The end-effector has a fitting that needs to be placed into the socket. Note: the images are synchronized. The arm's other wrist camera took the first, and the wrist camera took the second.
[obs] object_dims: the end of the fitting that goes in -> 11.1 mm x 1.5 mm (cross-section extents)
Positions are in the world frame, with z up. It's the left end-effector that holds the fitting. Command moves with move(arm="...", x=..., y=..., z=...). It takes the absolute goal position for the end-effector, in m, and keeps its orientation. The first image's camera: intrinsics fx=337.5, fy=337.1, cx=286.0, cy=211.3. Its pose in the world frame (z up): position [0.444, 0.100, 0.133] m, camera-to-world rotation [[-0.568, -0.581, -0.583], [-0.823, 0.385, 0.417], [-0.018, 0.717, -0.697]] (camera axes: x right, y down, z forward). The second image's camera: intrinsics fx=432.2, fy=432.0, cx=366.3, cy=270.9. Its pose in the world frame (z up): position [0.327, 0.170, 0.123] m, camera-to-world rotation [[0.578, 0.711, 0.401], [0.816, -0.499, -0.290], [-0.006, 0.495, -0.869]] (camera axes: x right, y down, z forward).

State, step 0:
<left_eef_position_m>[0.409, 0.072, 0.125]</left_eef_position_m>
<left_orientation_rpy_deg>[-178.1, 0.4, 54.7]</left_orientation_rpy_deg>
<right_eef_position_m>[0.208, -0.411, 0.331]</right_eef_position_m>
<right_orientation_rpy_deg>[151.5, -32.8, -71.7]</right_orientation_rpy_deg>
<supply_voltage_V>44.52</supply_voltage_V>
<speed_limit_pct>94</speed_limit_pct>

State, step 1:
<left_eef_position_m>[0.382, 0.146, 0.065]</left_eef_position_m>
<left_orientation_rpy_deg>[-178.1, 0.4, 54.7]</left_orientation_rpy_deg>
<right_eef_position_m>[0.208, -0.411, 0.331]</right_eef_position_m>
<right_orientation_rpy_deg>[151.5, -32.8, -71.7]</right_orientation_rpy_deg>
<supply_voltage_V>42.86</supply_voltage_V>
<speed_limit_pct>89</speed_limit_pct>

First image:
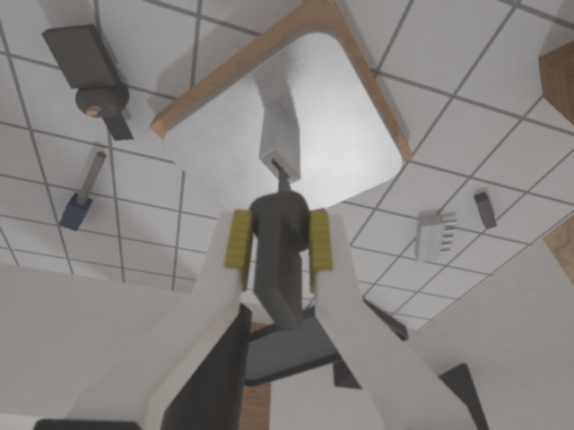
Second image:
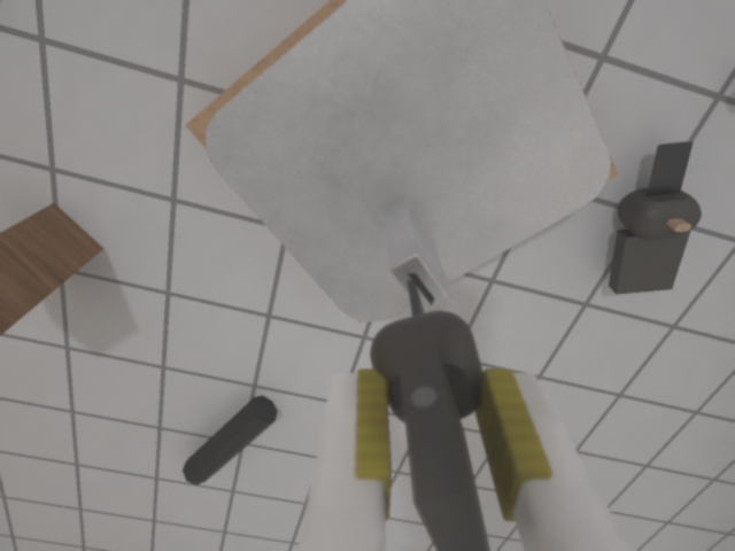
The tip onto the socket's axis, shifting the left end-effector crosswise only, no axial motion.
move(arm="left", x=0.383, y=0.147, z=0.065)
